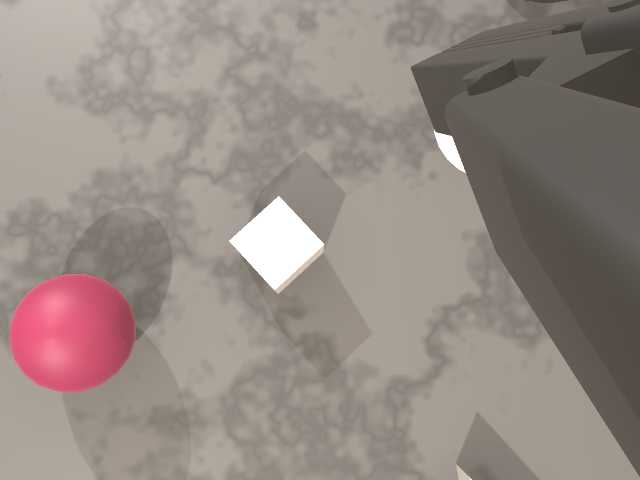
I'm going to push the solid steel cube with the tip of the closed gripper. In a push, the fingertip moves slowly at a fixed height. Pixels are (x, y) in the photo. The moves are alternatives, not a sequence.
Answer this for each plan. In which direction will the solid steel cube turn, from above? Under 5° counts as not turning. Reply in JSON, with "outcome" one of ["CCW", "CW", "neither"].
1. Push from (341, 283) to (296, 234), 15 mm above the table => {"outcome": "CCW"}
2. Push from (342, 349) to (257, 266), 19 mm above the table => {"outcome": "CW"}
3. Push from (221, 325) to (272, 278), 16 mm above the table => {"outcome": "CCW"}
